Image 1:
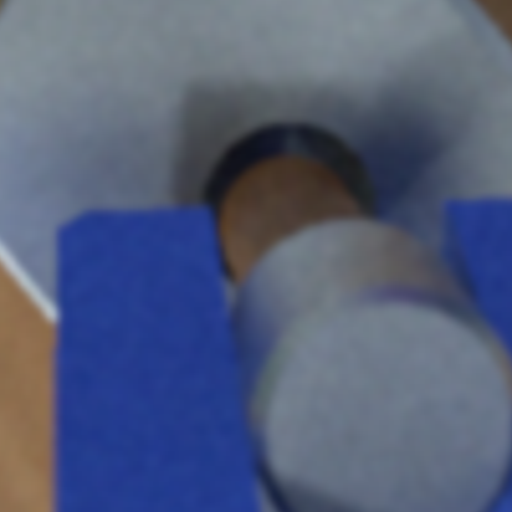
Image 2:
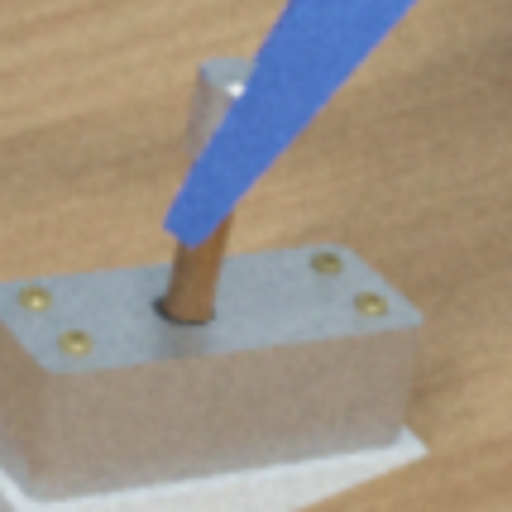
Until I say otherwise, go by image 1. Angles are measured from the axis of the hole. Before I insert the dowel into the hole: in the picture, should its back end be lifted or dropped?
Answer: Lifted
